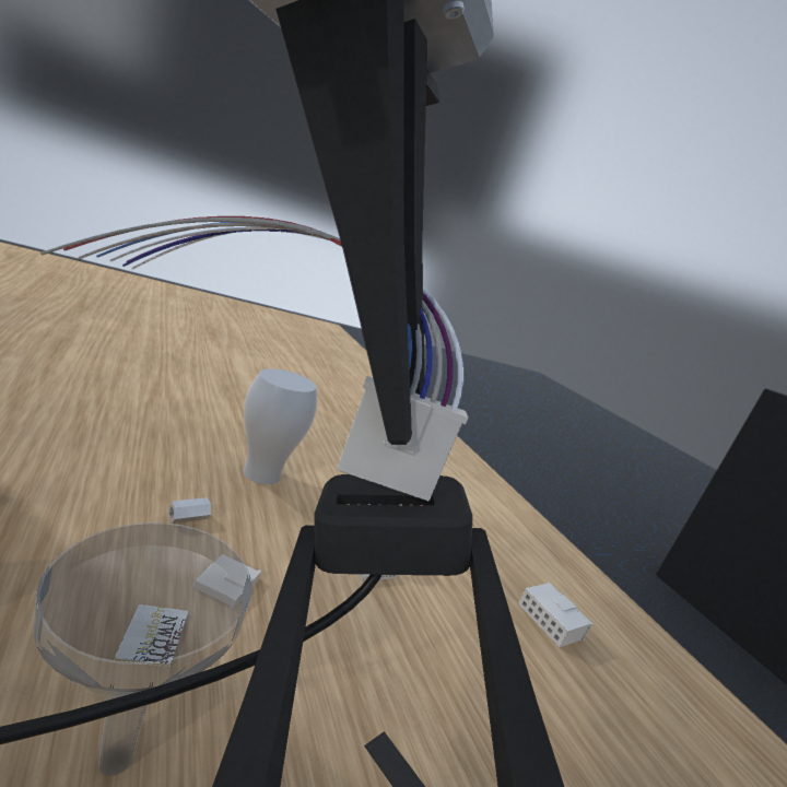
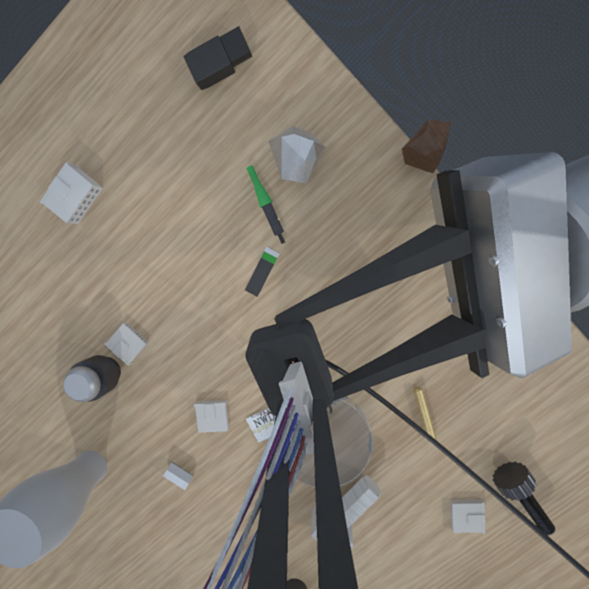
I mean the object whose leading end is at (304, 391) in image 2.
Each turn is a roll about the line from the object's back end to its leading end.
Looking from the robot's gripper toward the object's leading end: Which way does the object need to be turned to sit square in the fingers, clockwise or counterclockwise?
Clockwise
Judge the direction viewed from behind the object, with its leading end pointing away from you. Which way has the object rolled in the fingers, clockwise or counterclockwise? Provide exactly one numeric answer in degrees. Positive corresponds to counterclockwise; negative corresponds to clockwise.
+16.6
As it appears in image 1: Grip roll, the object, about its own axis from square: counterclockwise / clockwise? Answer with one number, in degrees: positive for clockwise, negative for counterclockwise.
-16.6
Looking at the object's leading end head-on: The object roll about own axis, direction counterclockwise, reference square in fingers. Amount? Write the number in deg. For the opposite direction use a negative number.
-16.6
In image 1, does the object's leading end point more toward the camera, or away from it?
Away
